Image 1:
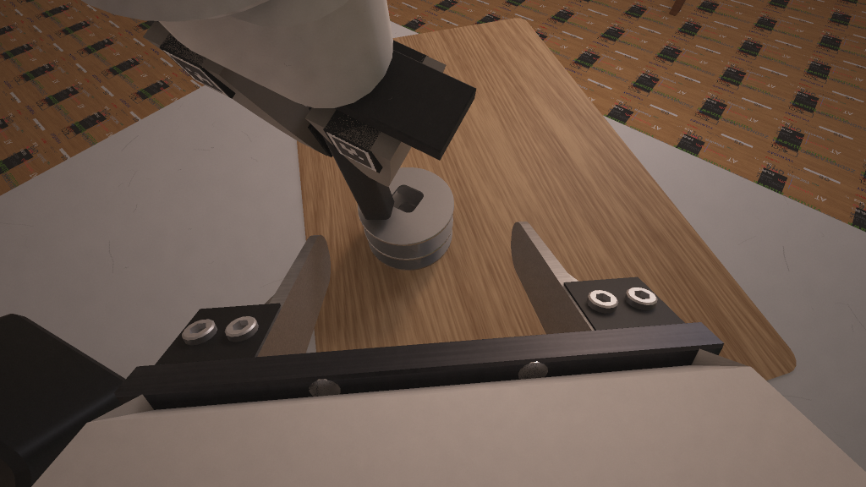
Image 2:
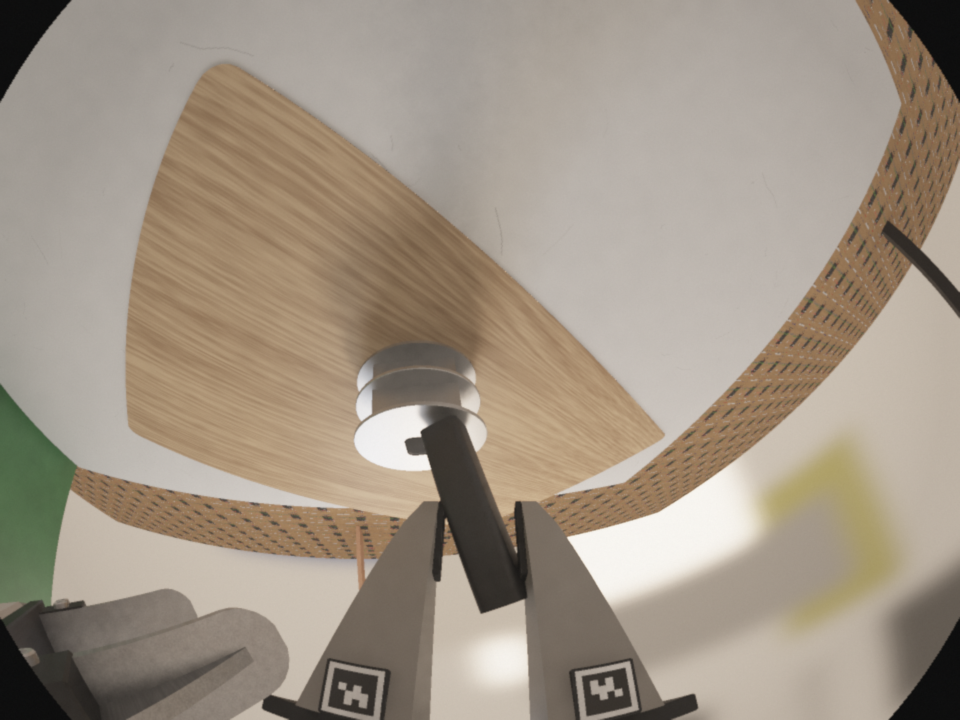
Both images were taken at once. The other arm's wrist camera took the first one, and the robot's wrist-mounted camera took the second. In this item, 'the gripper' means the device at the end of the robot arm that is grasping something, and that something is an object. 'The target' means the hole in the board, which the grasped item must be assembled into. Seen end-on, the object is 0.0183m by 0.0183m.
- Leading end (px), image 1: (379, 209)
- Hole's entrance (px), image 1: (405, 198)
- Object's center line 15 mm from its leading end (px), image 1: (372, 193)
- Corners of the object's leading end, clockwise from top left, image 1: (369, 199), (395, 198), (389, 219), (363, 219)
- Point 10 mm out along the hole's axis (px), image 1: (404, 188)
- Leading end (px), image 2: (443, 430)
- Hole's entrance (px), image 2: (425, 445)
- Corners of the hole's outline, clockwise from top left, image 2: (402, 437), (445, 433), (446, 452), (408, 456)
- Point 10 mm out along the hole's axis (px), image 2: (427, 463)
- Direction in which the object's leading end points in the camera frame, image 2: [-0.33, -0.71, 0.62]
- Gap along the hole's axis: 0.2 cm
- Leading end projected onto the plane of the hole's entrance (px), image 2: (443, 425)
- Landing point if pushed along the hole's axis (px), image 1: (380, 211)
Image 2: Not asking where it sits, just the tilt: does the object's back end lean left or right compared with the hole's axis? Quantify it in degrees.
10 degrees right
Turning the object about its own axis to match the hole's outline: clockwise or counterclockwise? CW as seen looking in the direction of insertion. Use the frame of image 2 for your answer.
Clockwise
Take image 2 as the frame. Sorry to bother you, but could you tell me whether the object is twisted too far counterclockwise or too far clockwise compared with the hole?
Counterclockwise
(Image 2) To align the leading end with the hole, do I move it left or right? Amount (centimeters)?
0.9 cm left
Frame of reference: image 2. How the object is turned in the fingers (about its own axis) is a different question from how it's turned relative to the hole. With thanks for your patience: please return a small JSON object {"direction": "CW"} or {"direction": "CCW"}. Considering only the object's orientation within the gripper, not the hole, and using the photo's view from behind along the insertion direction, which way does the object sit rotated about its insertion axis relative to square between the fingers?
{"direction": "CCW"}
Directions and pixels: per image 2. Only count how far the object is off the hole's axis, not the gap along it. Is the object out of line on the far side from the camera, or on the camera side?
On the camera side, 18 mm.
